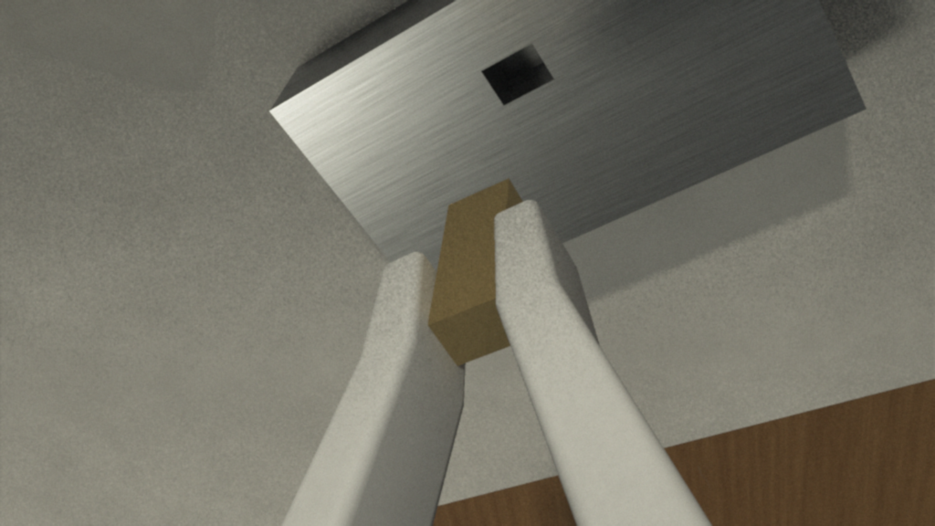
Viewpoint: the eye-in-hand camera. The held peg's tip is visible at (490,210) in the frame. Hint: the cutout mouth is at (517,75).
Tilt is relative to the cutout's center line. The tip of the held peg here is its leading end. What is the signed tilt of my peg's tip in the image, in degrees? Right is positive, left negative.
-2°
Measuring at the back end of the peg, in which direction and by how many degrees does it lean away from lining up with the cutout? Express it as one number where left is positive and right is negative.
-2°
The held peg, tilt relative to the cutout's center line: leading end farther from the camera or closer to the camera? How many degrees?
farther, 1°
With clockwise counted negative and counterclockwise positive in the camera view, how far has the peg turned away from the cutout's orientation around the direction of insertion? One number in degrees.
-3°
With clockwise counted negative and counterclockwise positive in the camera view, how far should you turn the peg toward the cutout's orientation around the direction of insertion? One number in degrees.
+3°
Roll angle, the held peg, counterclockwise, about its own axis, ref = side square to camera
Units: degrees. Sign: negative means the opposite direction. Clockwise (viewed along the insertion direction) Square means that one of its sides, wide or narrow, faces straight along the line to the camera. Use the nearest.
34
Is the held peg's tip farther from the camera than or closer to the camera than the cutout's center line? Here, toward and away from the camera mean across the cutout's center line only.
farther
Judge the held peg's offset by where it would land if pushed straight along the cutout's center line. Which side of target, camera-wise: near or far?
Far.
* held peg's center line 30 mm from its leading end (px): (479,317)
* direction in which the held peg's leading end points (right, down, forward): [0.07, -0.57, 0.82]
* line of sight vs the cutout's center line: 25°
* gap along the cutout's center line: 44 mm
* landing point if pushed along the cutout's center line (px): (511,98)
